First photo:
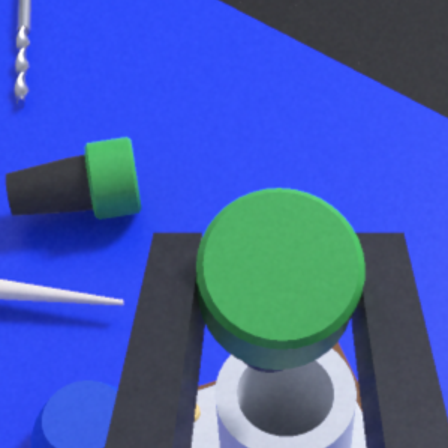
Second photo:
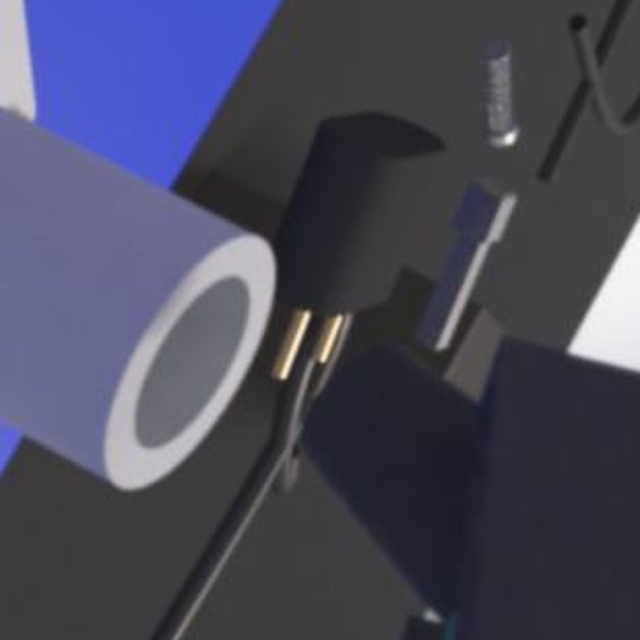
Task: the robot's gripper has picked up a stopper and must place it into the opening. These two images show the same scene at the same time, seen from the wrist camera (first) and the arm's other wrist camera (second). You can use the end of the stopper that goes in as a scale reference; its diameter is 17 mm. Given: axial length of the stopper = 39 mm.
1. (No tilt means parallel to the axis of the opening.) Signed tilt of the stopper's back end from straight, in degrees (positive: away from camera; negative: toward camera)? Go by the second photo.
-13°
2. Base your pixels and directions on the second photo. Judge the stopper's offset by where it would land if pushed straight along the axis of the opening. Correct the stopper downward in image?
Yes
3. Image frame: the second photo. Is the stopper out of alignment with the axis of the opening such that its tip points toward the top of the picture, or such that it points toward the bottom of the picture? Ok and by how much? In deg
up, 14°
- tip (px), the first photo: (268, 335)
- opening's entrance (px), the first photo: (285, 392)
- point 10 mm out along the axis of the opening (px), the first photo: (285, 363)
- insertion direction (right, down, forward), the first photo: [0.04, 0.66, 0.75]
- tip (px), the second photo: (356, 403)
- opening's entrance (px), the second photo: (193, 362)
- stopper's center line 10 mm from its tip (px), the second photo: (428, 470)
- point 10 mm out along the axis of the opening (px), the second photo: (285, 411)
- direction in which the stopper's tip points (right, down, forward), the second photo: [-0.70, -0.56, 0.44]
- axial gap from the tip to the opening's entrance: 15.6 mm
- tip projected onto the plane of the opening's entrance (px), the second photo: (213, 327)
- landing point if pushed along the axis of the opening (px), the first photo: (269, 381)
